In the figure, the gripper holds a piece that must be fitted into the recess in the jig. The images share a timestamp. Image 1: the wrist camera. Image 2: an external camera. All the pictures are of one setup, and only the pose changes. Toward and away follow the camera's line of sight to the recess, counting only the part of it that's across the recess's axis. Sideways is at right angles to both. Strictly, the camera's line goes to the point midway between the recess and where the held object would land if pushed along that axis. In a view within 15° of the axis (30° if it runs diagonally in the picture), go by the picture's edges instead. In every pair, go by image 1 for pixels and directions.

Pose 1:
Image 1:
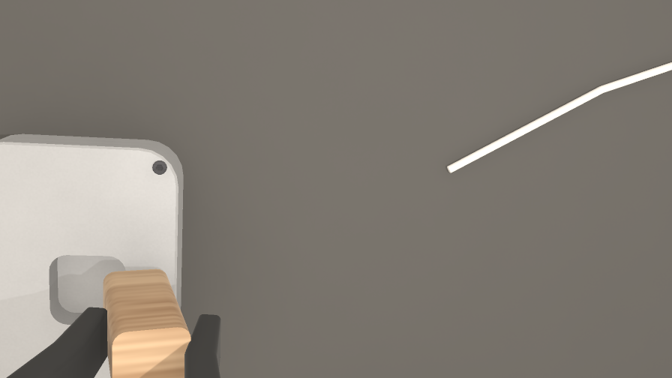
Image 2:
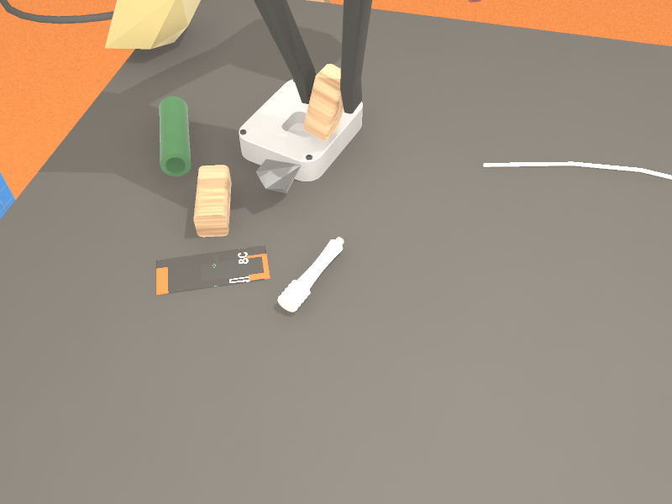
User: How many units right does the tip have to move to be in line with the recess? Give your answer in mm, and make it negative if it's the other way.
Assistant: -14.0
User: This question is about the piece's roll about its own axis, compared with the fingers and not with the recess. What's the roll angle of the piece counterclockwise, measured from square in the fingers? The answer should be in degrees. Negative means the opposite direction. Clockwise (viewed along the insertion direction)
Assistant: 0
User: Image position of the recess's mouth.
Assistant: [87, 290]
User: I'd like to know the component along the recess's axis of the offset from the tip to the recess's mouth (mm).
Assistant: 4.2

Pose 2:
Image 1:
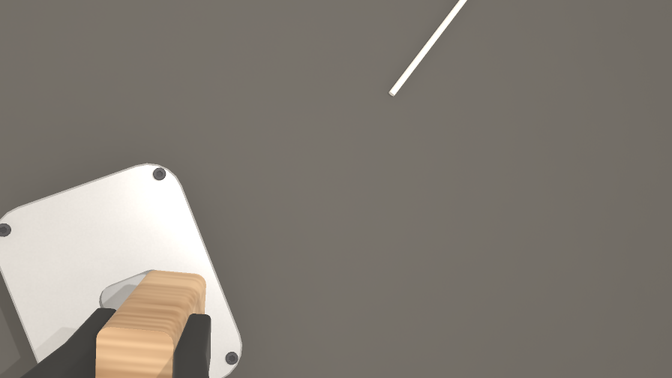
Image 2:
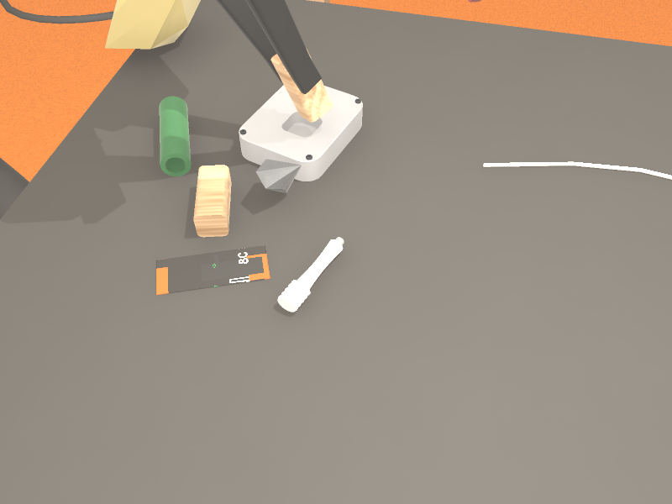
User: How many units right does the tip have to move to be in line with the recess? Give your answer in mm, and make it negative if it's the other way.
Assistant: -10.2
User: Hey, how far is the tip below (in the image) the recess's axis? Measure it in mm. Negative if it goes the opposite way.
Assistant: -4.3
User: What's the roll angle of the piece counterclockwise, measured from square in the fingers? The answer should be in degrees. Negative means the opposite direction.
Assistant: -2
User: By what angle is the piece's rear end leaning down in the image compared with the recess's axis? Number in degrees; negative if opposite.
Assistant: +16
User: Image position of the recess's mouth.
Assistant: [141, 310]
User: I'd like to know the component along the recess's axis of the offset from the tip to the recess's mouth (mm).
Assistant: 15.6
